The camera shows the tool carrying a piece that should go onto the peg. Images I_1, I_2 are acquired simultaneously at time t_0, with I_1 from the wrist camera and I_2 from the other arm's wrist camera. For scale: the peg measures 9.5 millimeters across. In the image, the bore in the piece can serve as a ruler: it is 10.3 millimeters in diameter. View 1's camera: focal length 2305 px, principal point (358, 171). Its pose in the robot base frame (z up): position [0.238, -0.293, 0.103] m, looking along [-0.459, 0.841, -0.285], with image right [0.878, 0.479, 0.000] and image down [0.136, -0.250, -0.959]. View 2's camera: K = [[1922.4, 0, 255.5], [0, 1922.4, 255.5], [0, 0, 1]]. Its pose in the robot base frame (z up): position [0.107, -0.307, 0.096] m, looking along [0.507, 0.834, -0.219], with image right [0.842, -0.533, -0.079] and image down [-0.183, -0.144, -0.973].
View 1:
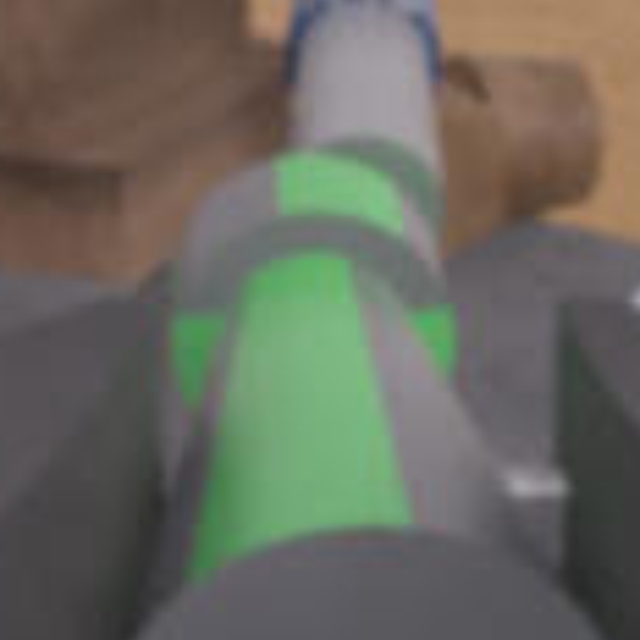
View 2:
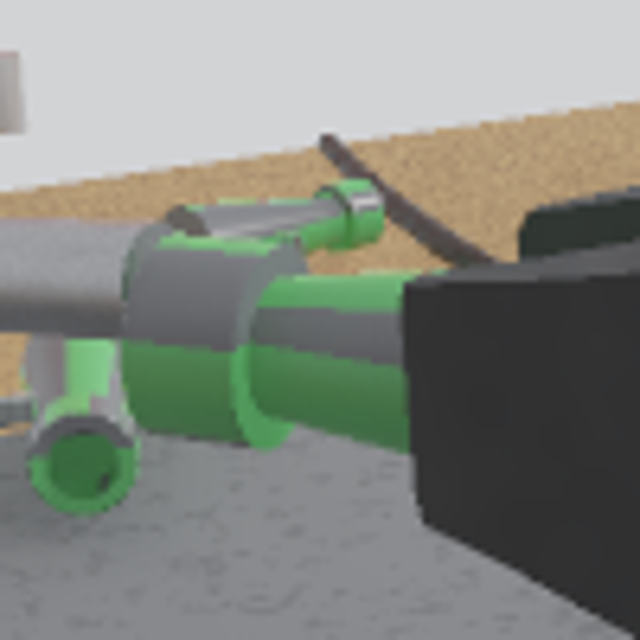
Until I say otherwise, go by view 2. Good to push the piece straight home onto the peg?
No. Swing the piece's tail end 2.2° toward the top of the picture and 4.7° to the near side, pivoting on its leading end. Shift the piece 3.9 mm toward the top of the picture and 2.4 mm to the far side. Then slide it straight on.
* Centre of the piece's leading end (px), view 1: (306, 277)
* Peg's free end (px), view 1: (364, 212)
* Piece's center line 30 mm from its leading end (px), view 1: (336, 527)
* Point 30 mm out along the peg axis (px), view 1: (365, 406)
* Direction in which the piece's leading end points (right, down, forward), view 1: [-0.07, -0.34, 0.94]
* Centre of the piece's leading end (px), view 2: (166, 334)
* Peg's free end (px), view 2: (155, 282)
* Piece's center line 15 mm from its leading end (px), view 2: (349, 355)
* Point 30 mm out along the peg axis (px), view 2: (517, 302)
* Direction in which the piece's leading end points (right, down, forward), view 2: [-0.91, -0.08, 0.42]
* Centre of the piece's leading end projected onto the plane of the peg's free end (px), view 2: (136, 332)
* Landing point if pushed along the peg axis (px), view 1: (307, 262)
